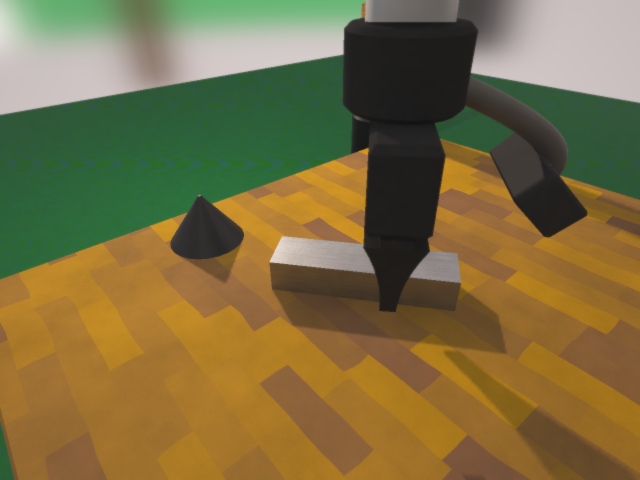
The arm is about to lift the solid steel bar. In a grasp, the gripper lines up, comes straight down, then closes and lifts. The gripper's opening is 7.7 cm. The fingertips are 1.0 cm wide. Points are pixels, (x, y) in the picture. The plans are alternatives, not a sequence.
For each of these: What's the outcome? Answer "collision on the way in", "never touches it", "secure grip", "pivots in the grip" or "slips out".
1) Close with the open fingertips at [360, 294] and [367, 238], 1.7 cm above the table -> secure grip
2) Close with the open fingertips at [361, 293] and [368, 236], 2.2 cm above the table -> secure grip
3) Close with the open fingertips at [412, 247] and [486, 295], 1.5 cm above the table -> slips out
